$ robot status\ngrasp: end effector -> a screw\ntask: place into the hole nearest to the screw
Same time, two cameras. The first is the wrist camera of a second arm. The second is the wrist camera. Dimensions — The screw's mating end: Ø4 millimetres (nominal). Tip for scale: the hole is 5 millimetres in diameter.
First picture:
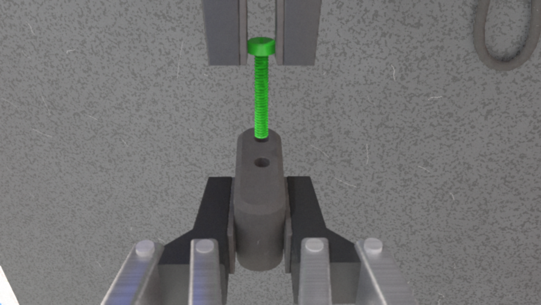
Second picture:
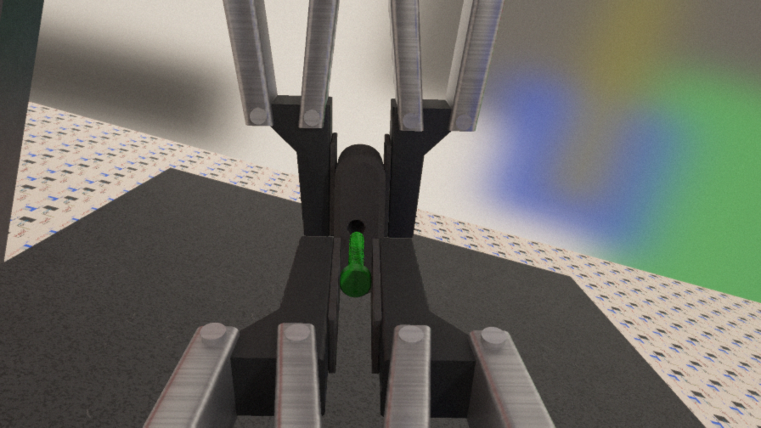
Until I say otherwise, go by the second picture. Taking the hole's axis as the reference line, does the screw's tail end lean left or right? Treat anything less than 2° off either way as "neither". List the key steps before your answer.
Tip at (356, 238)
20 mm back along its center line: (355, 269)
If it were straight, that would be at (356, 261)
The difference has a component of 0.2 px left
At about 4.11 px/mm, that's 0.2 / 4.11 = 0.0 mm
Its tail end leans asin(0.0 / 20) = 0° that way
Answer: neither
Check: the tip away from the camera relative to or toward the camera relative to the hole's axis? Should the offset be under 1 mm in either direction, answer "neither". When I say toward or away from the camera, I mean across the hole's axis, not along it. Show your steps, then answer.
The second picture: tip at (356, 238), hole at (356, 228)
The first picture: tip at (261, 135), hole at (262, 161)
Let g be the gap along the axis, d the offset away from the second picture's camera, and s the offset to the right in the second picture
s ≈ 0.2 mm
In the second picture it looks 2.7 mm out along the axis: 0.26 g + 0.97 d = 2.7
In the first picture it looks 7.7 mm out along the axis: 0.79 g + 0.61 d - 0.01 s = 7.7
Solving: g = 9.6 mm, d = 0.2 mm
Answer: neither
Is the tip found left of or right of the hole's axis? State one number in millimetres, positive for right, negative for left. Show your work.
Tip at (356, 238), hole at (356, 228)
Gap along the axis ≈ 9.6 mm
Pushed straight in, it lands at (356, 229)
Its miss has a component of 0.8 px right
Scale that way ≈ 3.48 px/mm
Offset = 0.8 / 3.48 = 0.2 mm
Answer: 0.2
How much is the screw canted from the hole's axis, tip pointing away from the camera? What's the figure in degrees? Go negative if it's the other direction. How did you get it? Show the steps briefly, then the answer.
If it were straight, the screw would be seen about 16° from end-on
It's seen about 22° from end-on
Its tail end leans 22 - 16 = 6° away from the camera, so its tip points toward the camera
Answer: -6
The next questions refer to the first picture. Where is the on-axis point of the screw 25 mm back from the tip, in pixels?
(261, 51)
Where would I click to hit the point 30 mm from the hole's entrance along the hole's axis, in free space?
(262, 71)
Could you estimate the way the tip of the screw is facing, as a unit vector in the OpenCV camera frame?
[-0.01, 0.87, 0.50]
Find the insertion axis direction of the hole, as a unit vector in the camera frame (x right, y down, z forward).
[-0.01, 0.81, 0.59]
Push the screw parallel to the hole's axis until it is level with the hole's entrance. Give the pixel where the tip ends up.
(261, 161)
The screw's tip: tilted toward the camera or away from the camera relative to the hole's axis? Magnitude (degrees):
toward, 6°
